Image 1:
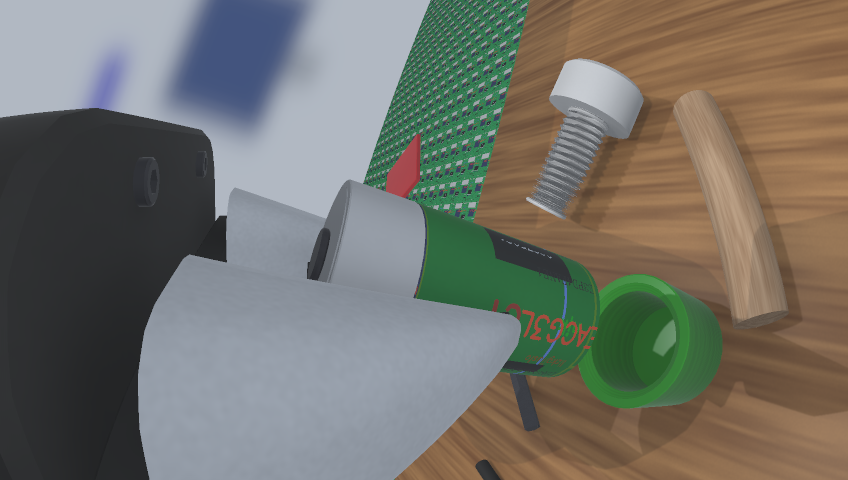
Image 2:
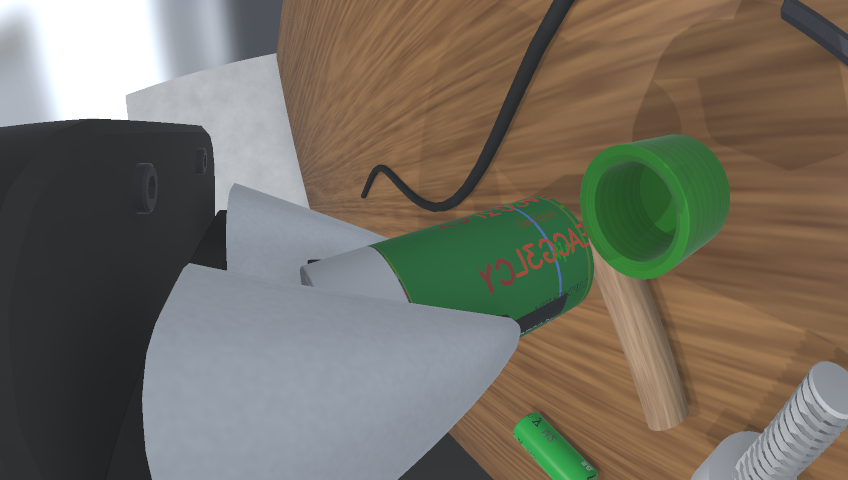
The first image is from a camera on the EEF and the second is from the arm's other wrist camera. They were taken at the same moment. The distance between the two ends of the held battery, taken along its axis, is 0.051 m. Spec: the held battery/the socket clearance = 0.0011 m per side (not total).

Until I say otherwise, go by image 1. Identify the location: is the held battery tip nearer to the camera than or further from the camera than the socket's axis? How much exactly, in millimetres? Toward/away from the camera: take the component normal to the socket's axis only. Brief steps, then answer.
Image 1: tip at (554, 317), socket at (627, 340)
Image 2: tip at (548, 253), socket at (629, 214)
Let g be the gap along the axis, d the offset away from image 1's camera, and s the offset downward in image 1
s ≈ -1.2 mm
In image 1 it looks 16.8 mm out along the axis: 0.52 g + 0.85 d + 0.01 s = 16.8
In image 2 it looks 19.6 mm out along the axis: 0.62 g - 0.75 d - 0.24 s = 19.6
Solving: g = 31.7 mm, d = 0.4 mm
So: Further, 0.4 mm
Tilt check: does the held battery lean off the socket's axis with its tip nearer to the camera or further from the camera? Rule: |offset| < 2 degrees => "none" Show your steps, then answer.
Tip at (554, 317)
50 mm back along its center line: (322, 256)
If it were straight, that would be at (325, 254)
The difference has a component of 3.2 px further from the camera
At about 1.17 px/mm, that's 3.2 / 1.17 = 2.7 mm
Its back end leans asin(2.7 / 50) = 3° that way, so its tip points nearer to the camera
So: Nearer
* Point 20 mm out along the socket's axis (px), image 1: (585, 330)
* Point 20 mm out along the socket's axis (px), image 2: (581, 234)
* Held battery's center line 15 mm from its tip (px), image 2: (495, 276)
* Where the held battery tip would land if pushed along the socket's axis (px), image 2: (630, 218)
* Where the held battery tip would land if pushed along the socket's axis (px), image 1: (628, 335)
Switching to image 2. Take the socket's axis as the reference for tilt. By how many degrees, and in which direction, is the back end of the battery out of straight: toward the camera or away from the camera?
3°, toward the camera
